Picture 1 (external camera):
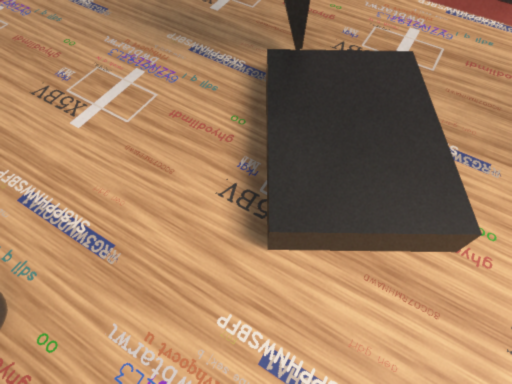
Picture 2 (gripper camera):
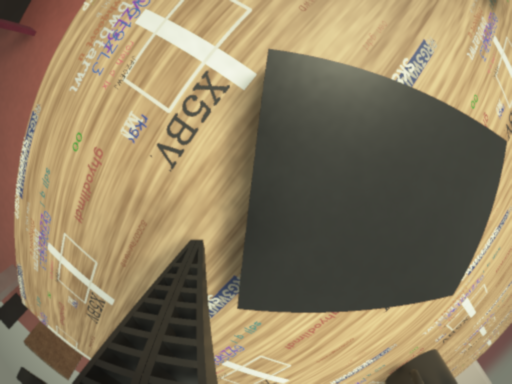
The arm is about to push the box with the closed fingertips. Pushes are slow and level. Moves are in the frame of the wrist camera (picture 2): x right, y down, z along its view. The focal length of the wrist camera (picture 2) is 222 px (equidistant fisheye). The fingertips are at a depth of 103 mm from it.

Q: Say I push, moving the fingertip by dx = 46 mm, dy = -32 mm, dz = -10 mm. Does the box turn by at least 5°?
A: Yes.

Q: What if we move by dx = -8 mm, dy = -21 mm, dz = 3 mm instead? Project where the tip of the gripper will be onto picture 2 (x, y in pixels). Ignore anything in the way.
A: (183, 200)
